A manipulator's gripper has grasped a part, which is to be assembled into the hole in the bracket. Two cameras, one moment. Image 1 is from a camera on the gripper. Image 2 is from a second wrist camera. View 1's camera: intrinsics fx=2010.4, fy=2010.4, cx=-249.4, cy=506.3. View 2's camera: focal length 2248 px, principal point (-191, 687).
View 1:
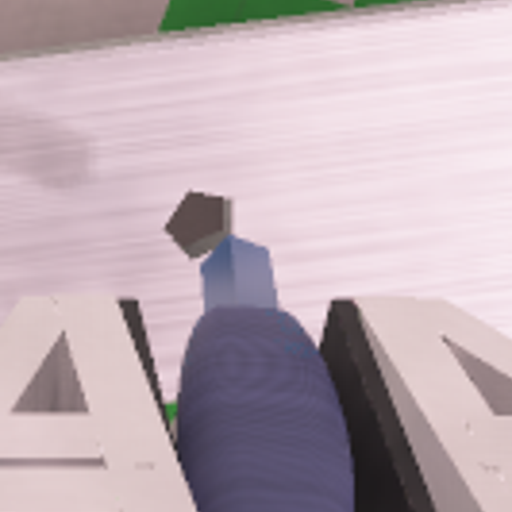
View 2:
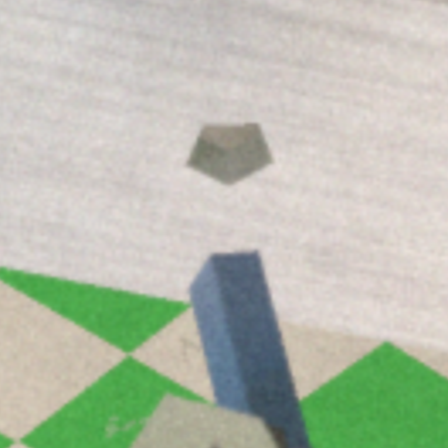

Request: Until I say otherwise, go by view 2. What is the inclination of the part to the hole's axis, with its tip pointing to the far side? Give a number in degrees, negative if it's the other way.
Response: -4
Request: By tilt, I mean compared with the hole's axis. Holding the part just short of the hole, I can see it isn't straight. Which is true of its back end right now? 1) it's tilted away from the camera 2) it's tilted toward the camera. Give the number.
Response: 1
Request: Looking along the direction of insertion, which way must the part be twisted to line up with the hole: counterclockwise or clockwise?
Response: counterclockwise
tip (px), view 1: (236, 265)
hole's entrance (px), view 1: (201, 224)
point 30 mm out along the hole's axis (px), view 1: (355, 431)
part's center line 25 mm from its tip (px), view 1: (263, 465)
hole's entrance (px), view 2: (229, 152)
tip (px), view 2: (228, 274)
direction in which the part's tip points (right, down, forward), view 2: [-0.10, -0.85, 0.52]
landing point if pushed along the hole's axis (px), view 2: (226, 153)
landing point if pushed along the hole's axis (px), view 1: (204, 223)
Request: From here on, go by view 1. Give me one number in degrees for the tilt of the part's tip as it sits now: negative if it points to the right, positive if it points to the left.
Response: -11°
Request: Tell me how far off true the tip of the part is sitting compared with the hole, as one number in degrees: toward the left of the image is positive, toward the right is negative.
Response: -11°
